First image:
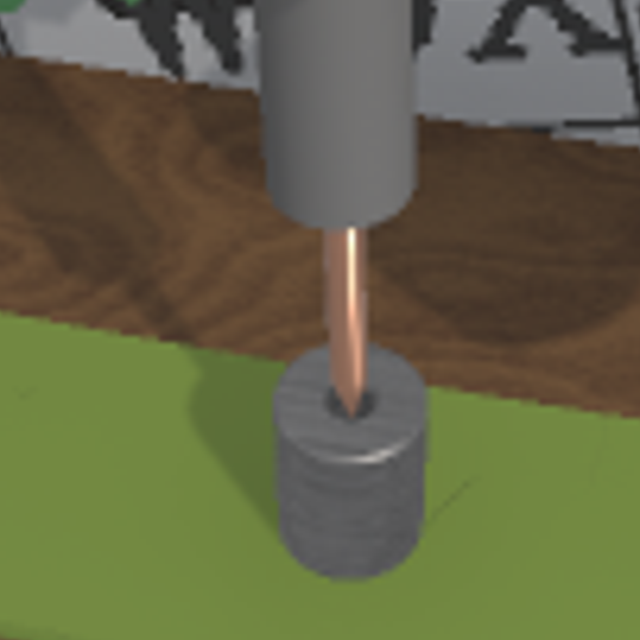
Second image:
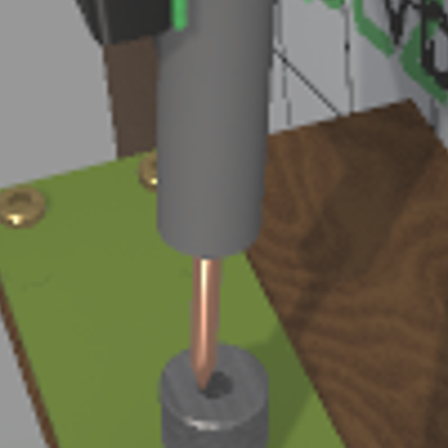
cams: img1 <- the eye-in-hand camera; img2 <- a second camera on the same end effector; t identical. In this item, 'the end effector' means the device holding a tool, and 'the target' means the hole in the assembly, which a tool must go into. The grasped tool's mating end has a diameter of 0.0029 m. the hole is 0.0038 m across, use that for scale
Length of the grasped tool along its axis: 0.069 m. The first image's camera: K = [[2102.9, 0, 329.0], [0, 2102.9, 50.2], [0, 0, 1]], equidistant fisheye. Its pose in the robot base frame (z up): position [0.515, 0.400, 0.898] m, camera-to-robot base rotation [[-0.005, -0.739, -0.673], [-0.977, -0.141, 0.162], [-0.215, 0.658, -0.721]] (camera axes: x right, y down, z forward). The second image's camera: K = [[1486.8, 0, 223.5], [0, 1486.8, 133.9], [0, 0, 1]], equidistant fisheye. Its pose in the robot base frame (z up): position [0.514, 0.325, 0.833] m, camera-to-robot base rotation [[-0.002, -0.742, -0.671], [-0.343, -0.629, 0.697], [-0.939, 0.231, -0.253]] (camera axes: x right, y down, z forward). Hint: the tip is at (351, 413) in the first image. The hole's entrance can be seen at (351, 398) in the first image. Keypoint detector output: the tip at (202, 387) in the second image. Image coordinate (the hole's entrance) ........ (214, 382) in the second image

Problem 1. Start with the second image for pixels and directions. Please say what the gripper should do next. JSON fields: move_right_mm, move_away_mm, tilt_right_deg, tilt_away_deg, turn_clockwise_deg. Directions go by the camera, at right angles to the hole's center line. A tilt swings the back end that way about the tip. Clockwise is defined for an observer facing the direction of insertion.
{"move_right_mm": 1.3, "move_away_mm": 0.8, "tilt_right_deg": -2, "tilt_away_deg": -4, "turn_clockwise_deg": 0}
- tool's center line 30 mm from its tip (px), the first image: (337, 116)
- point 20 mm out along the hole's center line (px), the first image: (351, 222)
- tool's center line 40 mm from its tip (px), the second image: (214, 93)
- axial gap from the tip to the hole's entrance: 0.2 mm
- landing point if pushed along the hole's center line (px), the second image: (202, 388)
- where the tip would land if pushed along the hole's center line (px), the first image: (351, 414)
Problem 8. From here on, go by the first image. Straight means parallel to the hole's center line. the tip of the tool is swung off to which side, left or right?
right
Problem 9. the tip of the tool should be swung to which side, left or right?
left
